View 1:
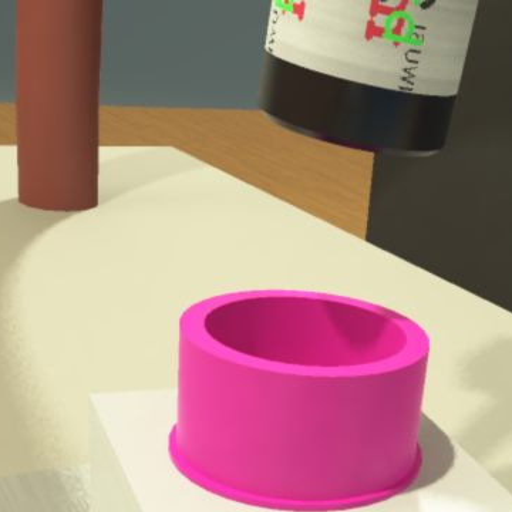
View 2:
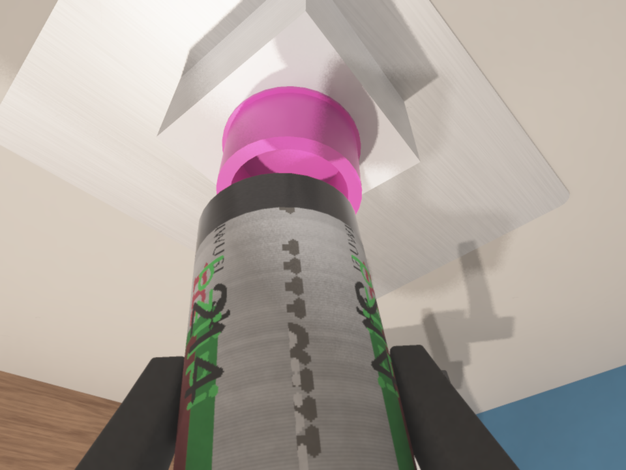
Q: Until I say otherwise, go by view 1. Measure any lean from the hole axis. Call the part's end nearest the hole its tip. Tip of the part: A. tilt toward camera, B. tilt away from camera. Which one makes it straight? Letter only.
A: A

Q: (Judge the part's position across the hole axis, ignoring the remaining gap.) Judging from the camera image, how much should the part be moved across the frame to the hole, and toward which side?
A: 7 mm toward the left

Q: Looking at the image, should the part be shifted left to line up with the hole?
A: Yes

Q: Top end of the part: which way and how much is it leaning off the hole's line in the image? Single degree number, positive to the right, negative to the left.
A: 6°

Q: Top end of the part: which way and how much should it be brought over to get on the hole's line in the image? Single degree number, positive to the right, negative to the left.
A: -6°

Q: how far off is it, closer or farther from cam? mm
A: farther, 28 mm
